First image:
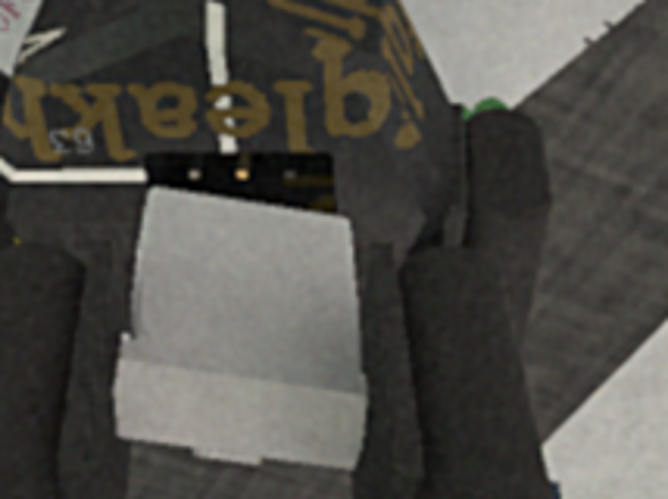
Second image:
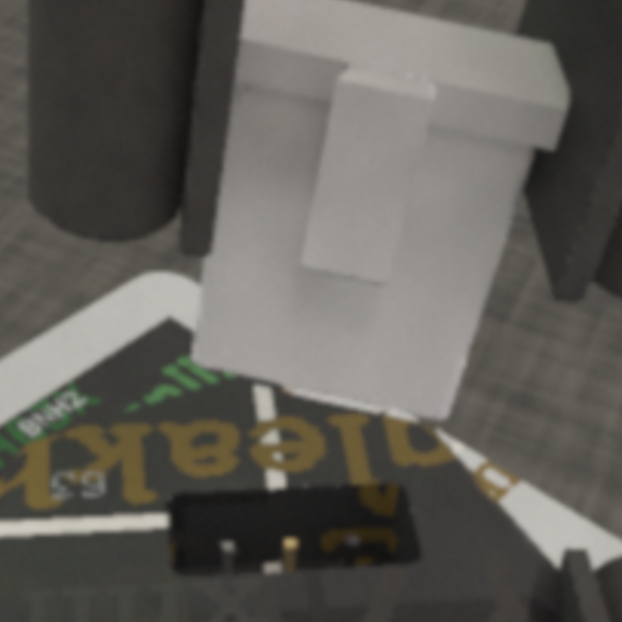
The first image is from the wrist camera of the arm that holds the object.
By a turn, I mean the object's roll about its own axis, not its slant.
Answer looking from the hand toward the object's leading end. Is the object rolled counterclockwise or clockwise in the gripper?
clockwise
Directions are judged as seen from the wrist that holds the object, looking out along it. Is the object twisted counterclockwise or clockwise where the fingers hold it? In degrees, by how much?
11° clockwise
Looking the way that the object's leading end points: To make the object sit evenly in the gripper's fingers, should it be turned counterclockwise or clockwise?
counterclockwise
